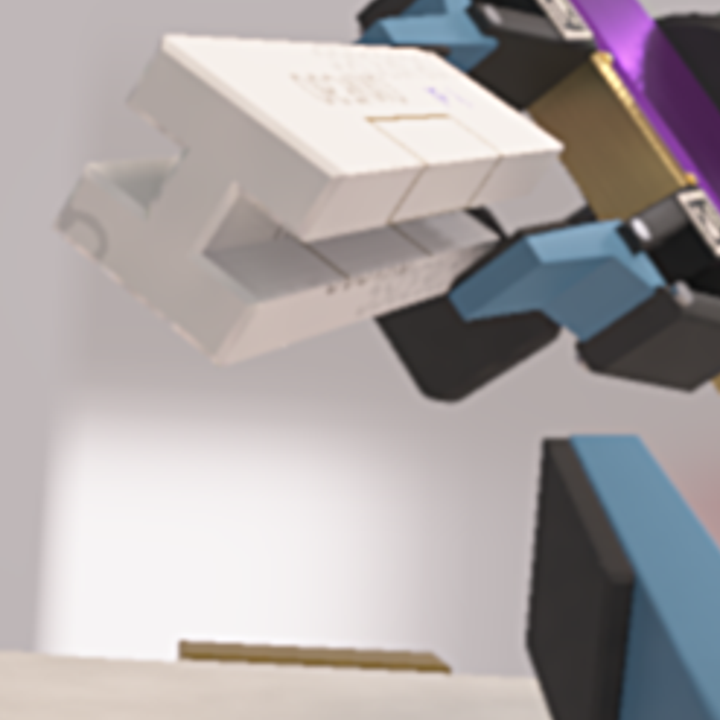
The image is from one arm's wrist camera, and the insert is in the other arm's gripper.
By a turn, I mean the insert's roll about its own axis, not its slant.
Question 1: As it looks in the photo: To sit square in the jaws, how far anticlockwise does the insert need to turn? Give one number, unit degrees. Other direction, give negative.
-19

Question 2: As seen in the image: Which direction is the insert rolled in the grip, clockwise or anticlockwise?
Anticlockwise

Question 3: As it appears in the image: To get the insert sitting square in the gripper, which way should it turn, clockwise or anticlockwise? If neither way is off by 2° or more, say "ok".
Clockwise
